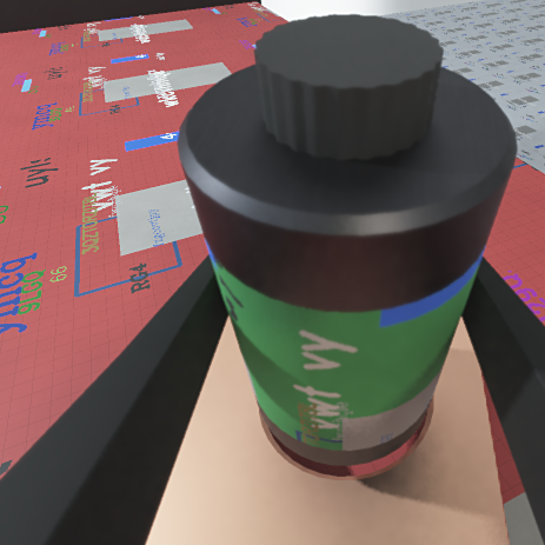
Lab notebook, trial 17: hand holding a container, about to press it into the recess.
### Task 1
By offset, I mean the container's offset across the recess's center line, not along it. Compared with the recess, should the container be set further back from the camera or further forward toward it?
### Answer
Further back
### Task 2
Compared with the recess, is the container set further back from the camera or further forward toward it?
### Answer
Further forward
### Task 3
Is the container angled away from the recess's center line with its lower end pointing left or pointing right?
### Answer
Left
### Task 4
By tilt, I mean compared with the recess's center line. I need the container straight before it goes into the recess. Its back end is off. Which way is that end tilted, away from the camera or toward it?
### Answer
Toward the camera.
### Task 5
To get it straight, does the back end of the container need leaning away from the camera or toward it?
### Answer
Away from the camera
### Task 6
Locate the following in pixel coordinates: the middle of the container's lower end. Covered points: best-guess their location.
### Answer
(343,377)
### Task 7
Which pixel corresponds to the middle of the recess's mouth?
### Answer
(345,391)
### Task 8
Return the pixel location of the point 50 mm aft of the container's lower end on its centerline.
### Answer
(345,289)
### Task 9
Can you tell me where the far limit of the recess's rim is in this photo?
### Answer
(341,328)
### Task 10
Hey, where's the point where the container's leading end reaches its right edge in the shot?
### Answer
(423,373)
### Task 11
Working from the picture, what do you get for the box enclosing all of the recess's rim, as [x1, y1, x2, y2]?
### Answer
[264, 328, 428, 474]
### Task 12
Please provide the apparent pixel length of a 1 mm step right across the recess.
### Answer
2.5
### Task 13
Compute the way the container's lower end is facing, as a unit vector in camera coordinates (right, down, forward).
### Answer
[-0.01, 0.67, 0.74]
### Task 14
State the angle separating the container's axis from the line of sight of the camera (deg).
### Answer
28°
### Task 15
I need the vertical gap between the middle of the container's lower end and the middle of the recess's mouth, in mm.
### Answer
18 mm
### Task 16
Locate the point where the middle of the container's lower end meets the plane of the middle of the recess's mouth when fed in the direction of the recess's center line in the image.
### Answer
(345,403)
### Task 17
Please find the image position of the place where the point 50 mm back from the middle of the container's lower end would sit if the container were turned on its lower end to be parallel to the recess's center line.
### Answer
(336,276)
